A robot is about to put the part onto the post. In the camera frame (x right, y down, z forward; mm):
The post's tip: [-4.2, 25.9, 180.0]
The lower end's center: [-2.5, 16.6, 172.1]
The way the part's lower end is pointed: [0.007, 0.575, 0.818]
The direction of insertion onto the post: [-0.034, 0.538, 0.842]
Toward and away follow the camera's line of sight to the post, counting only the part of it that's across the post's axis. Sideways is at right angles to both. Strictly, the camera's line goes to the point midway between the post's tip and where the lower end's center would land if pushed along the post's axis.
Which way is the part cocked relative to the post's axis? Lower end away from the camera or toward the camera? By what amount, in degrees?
Toward, 2 degrees

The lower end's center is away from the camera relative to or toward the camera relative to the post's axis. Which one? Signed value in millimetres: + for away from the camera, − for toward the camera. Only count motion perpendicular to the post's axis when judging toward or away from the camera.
+3.6

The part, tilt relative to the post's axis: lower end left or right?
Right

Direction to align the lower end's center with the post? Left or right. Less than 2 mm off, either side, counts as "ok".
ok
